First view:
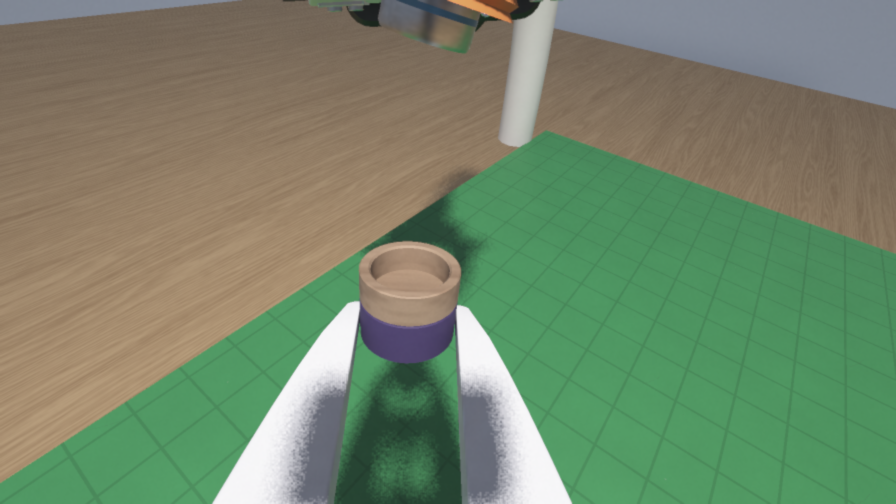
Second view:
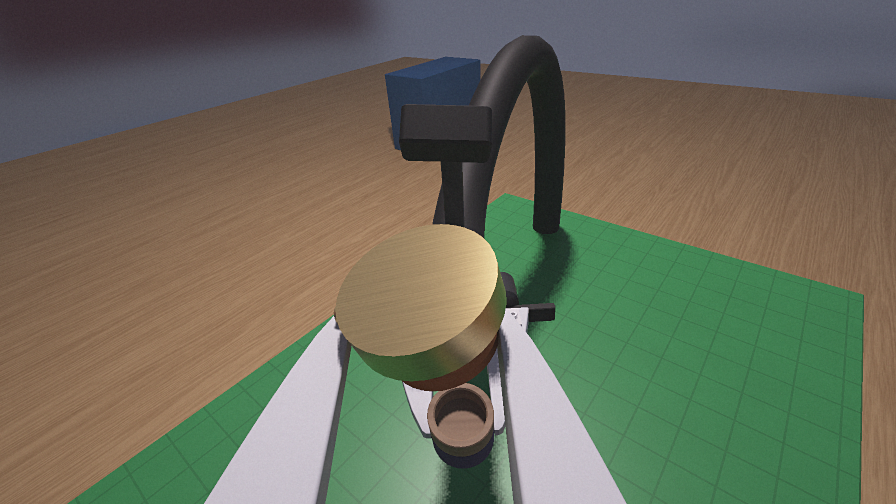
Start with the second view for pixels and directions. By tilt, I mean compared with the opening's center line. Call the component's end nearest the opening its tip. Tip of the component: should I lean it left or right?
Left.

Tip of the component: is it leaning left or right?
Right.

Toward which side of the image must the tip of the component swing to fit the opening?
Left

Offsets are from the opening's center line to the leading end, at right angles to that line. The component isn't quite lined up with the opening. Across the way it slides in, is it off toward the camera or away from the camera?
toward

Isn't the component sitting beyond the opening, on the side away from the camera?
No

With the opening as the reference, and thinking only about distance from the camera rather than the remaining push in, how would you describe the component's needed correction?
Further from the camera

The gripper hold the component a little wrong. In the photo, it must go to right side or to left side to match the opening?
Right side
